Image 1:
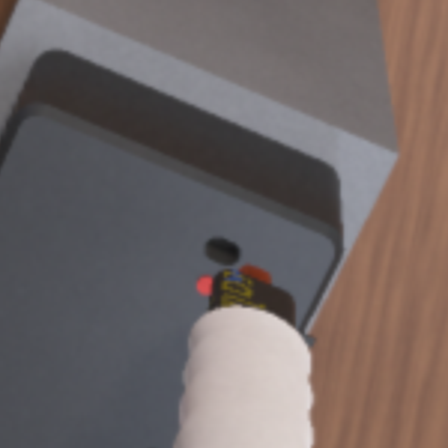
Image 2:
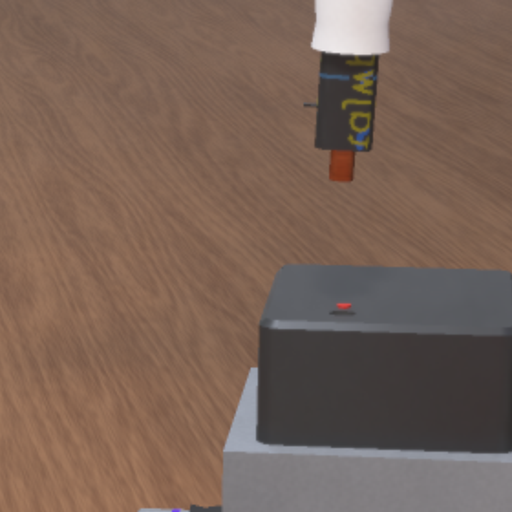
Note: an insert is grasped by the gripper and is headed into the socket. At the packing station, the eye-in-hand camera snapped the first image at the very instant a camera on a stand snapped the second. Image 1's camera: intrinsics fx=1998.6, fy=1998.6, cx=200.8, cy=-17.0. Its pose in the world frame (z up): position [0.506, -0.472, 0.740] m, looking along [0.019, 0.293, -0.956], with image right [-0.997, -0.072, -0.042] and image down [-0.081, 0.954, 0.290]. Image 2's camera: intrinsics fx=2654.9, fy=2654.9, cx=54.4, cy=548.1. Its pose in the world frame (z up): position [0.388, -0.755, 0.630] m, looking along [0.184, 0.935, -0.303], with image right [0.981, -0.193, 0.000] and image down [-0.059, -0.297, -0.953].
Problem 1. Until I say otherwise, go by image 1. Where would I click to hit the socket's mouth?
[222, 251]
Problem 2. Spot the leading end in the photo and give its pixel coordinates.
[254, 278]
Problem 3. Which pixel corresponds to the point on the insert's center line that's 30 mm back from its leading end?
[246, 405]
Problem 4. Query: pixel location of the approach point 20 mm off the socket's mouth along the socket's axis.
[215, 337]
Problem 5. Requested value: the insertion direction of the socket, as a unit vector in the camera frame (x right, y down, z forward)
[0.04, -0.29, 0.96]
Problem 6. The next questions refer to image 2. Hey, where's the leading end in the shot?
[340, 179]
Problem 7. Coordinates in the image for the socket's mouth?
[342, 313]
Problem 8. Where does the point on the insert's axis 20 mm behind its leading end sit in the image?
[350, 41]
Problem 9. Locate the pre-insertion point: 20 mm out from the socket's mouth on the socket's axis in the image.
[347, 180]
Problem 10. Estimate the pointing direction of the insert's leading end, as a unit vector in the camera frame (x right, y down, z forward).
[-0.03, 0.92, 0.39]
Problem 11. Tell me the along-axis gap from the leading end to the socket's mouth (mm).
21 mm
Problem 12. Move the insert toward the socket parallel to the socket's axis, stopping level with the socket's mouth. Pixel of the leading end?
[336, 324]
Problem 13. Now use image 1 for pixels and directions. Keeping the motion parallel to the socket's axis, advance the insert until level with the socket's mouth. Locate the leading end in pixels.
[257, 191]
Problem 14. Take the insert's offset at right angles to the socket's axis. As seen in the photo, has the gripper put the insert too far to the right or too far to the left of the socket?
It has put it too far to the right.
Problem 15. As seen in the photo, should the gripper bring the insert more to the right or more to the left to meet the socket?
It should bring it more to the left.
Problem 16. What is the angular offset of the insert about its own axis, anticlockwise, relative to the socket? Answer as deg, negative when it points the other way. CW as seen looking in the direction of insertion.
2.2
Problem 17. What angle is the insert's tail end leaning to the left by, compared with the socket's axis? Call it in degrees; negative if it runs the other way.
0.5
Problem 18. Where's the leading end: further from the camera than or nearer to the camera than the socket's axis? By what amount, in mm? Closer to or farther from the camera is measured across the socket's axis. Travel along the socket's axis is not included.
nearer, 7 mm
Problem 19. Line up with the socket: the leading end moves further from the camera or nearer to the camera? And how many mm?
further, 7 mm
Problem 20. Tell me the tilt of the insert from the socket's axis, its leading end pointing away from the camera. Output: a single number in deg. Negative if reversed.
5.3
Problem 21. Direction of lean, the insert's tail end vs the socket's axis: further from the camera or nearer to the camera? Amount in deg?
nearer, 5.3 deg
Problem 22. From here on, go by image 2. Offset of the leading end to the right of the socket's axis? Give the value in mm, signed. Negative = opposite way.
-1
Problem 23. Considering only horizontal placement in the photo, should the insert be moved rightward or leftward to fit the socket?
It should be moved rightward.
